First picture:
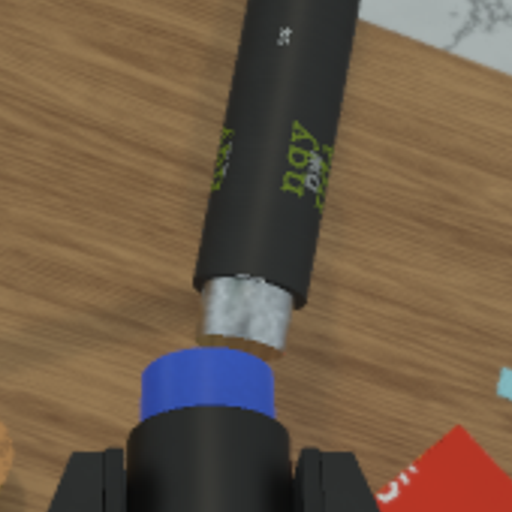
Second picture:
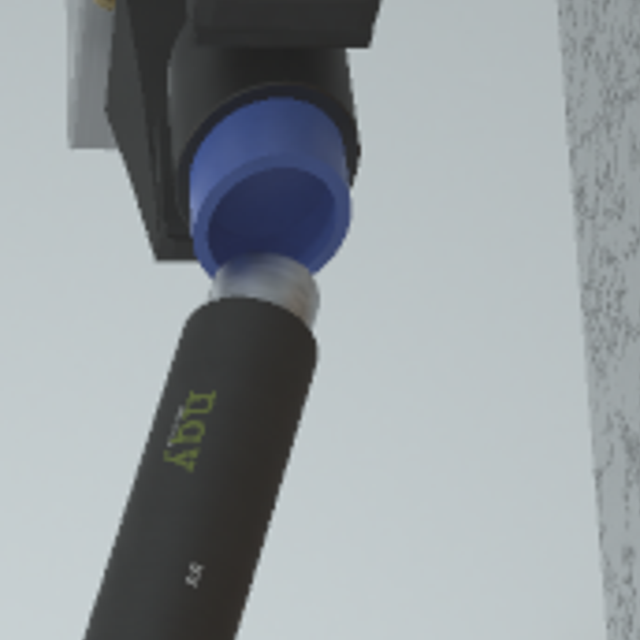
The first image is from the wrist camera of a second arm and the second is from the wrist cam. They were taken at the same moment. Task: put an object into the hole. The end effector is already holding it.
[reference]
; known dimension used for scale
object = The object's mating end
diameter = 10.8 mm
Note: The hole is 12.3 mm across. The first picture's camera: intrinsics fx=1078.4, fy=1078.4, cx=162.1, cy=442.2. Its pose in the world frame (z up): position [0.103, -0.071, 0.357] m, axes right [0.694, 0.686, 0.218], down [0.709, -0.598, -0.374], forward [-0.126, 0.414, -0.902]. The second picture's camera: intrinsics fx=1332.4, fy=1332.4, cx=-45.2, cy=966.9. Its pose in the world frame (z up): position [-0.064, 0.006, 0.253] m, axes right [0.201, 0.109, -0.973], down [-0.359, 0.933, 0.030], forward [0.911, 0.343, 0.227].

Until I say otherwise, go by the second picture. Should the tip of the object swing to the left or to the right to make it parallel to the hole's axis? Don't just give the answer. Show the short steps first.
Tip at [266, 291]
30 mm back along its center line: [184, 558]
If it were straight, that would be at [289, 532]
The difference has a component of 109.2 px to the left
At about 11.27 px/mm, that's 109.2 / 11.27 = 9.7 mm
Its rear end leans asin(9.7 / 30) = 19° that way, so its tip points to the right
Final answer: left
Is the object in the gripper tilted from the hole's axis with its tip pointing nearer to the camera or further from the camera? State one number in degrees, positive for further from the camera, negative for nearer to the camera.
-6
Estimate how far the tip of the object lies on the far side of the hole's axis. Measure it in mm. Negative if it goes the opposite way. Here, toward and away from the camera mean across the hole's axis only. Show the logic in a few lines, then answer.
The second picture: tip at [266, 291], hole at [271, 227]
The first picture: tip at [238, 348], hole at [207, 380]
Let g be the gap along the axis, d the offset away from the second picture's camera, and s the offset to the right in the second picture
s ≈ -1.1 mm
In the second picture it looks 5.4 mm out along the axis: 0.62 g + 0.78 d = 5.4
In the first picture it looks 3.6 mm out along the axis: 0.88 g - 0.16 d - 0.44 s = 3.6
Solving: g = 4.2 mm, d = 3.6 mm
Final answer: 3.6
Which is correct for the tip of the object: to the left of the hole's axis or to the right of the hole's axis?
left
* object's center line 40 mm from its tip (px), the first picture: [298, 29]
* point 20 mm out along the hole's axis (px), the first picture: [204, 234]
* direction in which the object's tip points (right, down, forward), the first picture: [-0.19, 0.97, -0.14]
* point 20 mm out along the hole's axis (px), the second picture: [286, 380]
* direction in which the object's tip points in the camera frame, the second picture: [0.30, -0.93, 0.20]
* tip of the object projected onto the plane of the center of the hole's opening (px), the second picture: [263, 261]
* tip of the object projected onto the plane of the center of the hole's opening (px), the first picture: [239, 380]
